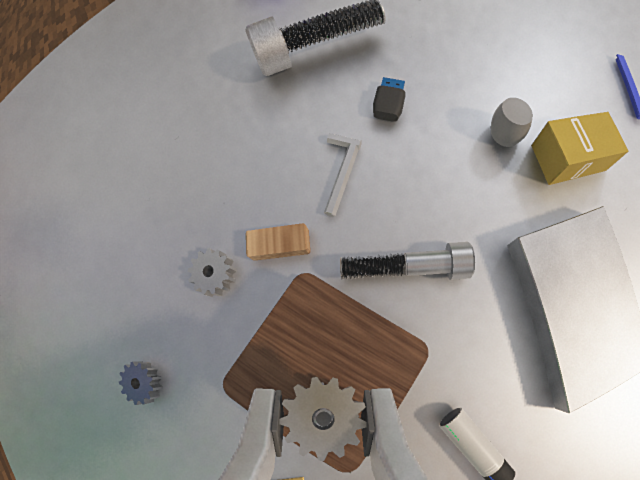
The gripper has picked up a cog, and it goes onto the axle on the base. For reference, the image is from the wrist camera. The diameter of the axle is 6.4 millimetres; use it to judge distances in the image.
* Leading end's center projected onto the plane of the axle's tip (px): (323, 415)
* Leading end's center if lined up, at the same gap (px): (323, 419)
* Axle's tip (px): (323, 419)
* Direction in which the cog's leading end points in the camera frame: [0.00, 0.39, 0.92]
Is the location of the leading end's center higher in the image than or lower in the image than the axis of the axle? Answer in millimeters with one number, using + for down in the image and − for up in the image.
-1.1
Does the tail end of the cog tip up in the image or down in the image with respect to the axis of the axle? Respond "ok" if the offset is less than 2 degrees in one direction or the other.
ok
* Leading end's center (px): (322, 416)
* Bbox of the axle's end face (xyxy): [316, 411, 331, 426]
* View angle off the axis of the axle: 6 degrees
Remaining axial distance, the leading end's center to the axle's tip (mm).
Hard to tell from nearly end-on: probably 0 to 5 mm. A look from the side would settle it.
